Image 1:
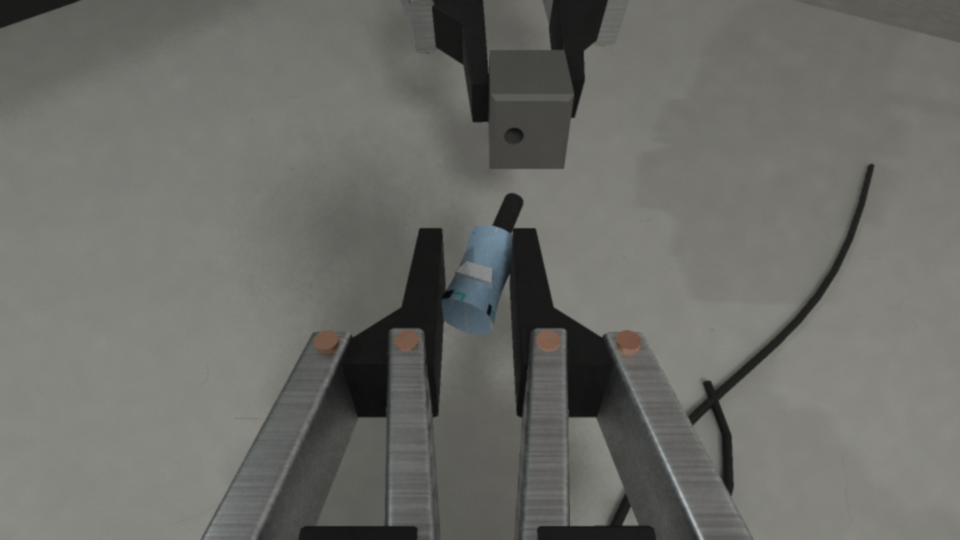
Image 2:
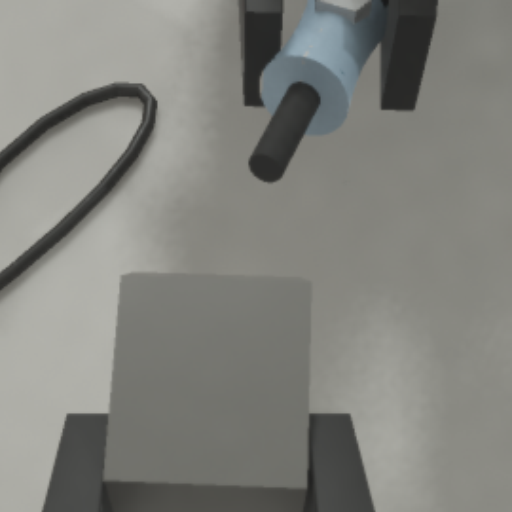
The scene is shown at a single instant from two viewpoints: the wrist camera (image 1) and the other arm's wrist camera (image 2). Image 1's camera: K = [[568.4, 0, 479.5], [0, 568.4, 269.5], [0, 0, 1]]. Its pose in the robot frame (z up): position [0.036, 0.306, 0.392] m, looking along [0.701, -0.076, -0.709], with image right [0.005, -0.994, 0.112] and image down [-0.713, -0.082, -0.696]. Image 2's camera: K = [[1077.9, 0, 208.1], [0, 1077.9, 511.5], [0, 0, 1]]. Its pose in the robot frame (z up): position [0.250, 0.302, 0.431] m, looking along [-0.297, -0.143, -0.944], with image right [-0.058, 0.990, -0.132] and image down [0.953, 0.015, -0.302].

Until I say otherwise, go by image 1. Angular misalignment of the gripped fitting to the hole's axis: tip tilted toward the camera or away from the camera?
Toward

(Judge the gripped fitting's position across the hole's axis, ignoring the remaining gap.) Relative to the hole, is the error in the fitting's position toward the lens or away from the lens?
Away from the lens

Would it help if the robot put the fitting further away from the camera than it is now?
No

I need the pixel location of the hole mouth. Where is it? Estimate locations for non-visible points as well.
(513, 136)

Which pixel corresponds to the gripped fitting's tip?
(514, 199)

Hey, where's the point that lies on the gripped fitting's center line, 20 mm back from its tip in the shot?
(489, 257)

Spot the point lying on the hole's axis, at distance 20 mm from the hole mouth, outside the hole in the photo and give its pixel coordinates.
(517, 177)

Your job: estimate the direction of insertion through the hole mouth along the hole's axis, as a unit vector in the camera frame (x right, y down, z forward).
[0.00, -0.73, 0.69]

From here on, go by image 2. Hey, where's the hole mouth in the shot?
(252, 320)

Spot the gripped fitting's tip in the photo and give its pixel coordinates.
(265, 168)

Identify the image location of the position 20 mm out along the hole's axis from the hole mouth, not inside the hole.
(257, 193)

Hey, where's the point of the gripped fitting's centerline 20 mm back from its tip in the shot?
(313, 78)

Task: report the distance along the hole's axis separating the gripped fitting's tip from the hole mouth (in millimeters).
26.1 mm

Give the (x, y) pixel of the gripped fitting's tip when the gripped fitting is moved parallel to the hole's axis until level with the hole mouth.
(258, 330)

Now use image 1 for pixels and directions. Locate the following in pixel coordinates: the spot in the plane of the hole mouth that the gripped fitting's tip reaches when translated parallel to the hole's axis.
(510, 143)

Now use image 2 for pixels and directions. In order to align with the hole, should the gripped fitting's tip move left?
Yes

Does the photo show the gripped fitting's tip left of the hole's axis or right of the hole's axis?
Right
